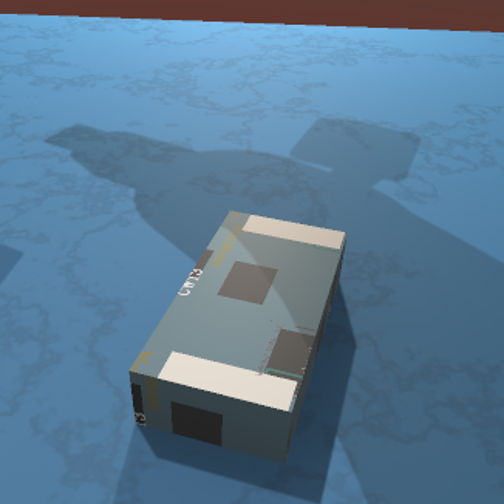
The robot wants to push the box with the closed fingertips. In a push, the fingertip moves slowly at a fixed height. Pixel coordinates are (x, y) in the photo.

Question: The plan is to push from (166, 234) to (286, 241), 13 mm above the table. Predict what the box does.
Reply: It slides, and turns clockwise by about 35° (seen from above).
